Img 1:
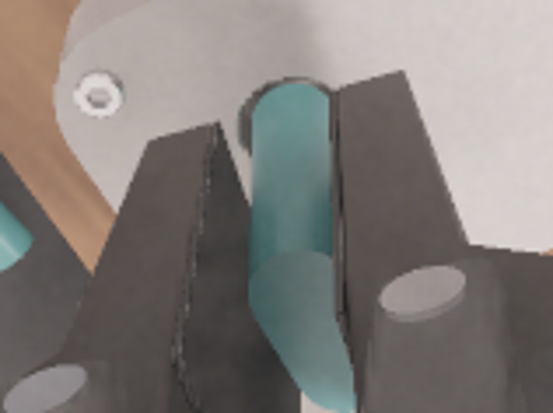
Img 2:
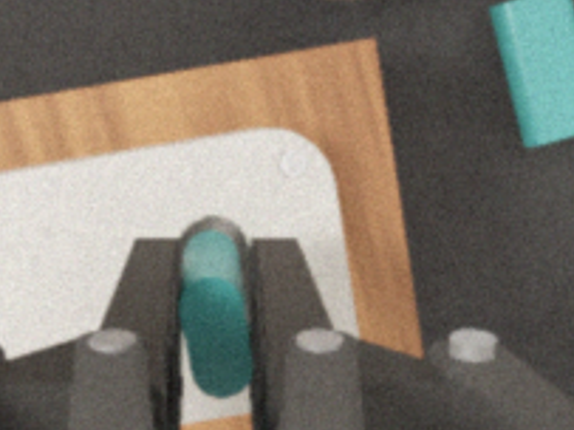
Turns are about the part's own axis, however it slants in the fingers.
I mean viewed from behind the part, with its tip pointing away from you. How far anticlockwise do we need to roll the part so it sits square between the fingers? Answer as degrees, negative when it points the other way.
-10
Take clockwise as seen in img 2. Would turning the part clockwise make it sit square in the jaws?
yes
